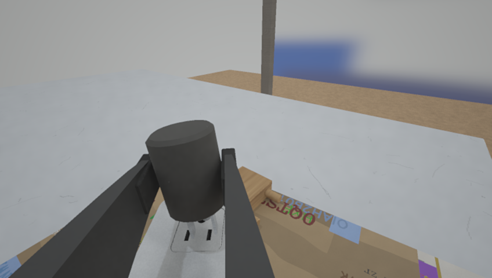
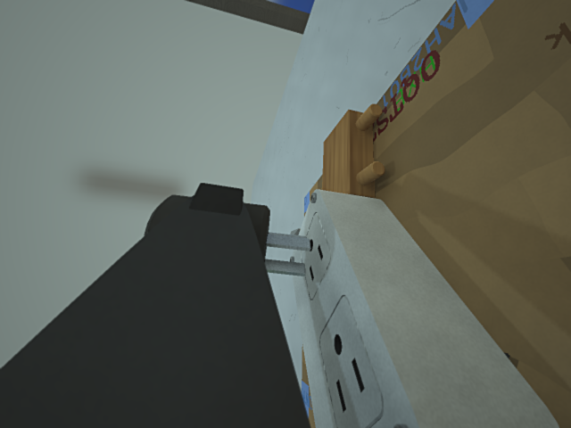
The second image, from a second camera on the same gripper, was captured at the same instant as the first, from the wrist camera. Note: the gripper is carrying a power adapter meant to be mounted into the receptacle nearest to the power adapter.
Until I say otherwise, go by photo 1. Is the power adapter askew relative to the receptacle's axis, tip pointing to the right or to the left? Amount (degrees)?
4 deg right
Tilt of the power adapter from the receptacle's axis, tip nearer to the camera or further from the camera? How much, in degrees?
10 deg nearer
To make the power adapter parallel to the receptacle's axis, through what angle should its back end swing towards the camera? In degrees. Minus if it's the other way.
10
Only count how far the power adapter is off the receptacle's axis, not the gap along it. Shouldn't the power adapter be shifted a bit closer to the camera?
No
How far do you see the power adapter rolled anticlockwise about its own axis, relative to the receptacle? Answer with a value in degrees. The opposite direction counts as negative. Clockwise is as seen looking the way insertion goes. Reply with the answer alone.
5
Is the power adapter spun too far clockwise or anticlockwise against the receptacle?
anticlockwise
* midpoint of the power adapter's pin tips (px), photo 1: (206, 225)
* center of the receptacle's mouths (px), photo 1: (200, 227)
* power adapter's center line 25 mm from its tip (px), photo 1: (196, 189)
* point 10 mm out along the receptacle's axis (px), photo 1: (198, 216)
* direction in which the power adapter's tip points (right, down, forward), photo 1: [0.13, 0.93, 0.34]
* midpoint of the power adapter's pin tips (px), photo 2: (307, 249)
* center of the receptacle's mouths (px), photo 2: (313, 254)
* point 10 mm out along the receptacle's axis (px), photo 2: (291, 252)
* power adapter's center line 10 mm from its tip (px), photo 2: (283, 247)
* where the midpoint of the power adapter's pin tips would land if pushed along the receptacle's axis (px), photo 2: (317, 251)
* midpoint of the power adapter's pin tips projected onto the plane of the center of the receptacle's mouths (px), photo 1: (206, 231)
